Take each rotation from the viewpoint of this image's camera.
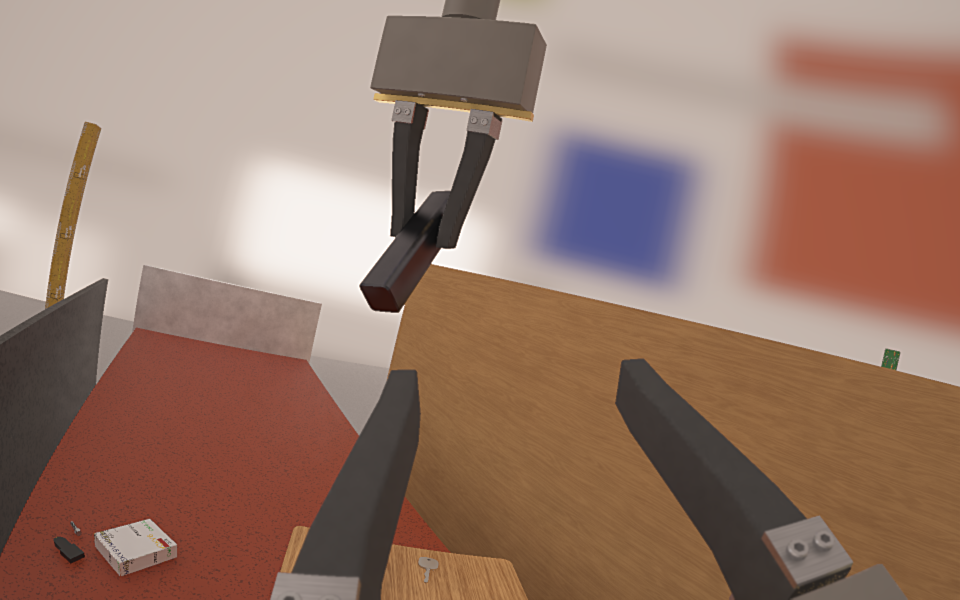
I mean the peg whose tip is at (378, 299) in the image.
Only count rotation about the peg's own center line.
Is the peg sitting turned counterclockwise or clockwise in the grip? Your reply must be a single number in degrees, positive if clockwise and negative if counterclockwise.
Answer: -15
